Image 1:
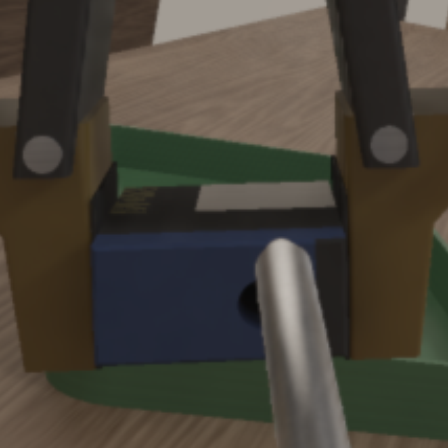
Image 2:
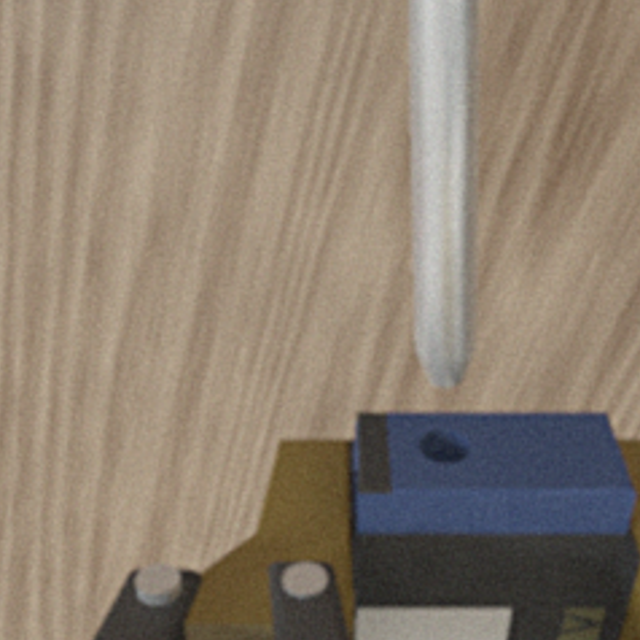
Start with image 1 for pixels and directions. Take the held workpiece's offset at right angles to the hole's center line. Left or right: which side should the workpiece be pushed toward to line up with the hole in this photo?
left
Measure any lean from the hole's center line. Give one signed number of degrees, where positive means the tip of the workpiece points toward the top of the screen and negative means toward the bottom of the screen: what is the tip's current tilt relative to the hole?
14
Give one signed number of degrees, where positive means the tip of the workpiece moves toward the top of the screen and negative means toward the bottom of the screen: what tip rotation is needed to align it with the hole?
-14
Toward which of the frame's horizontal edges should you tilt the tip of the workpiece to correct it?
Toward the bottom edge
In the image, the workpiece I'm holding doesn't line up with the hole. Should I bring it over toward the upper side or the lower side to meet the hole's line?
lower
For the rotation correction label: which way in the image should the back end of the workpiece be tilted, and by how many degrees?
Left, 4°
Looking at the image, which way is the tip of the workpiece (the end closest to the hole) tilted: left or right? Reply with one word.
left
